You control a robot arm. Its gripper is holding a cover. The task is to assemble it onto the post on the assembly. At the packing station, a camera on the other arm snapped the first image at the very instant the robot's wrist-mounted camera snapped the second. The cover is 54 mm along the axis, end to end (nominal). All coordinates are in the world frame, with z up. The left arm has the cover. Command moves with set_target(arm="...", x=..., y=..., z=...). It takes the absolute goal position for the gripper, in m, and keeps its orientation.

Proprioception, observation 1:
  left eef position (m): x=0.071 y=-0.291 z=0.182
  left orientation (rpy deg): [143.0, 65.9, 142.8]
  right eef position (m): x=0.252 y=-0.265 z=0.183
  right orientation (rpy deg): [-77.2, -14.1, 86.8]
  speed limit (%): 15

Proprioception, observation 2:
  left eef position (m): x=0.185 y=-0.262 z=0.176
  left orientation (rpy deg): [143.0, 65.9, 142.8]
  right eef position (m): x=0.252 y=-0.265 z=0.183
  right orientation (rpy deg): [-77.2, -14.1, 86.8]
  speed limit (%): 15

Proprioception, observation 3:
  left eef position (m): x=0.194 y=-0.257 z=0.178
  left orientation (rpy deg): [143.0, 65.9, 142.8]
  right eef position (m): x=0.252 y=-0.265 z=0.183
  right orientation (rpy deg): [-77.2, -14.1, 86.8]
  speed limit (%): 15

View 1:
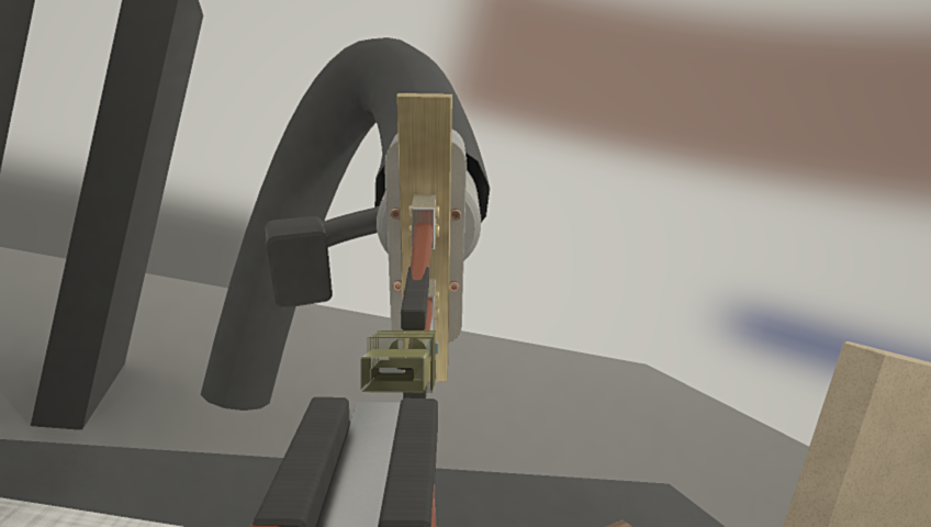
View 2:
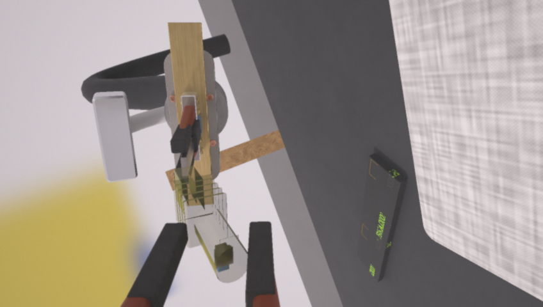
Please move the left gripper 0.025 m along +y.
set_target(arm="left", x=0.194, y=-0.232, z=0.178)
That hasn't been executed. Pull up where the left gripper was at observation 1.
x=0.071 y=-0.291 z=0.182
